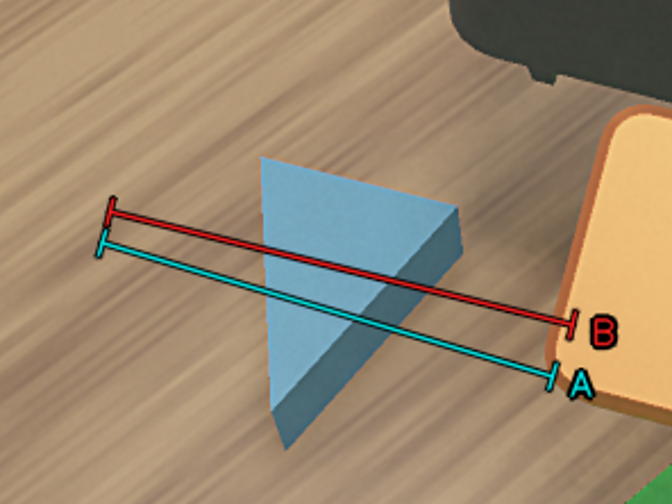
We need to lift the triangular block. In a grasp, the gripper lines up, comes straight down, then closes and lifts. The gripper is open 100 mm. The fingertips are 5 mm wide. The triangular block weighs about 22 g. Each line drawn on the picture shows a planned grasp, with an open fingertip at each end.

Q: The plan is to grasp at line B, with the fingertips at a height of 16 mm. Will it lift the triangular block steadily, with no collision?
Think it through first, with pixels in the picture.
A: Open fingertips: (110, 211) and (572, 324)
Way in: clear.
The fingers overlap it by 6 mm from their tips.
Width at the pads: 31 mm
Once gripped, the pads press on it about 20° from head-on.
Weight: about 22 g
Center of mass: (336, 278), 1 mm horizontally from the middle of where it's gripped
The pads can hold that.
Answer: Yes.
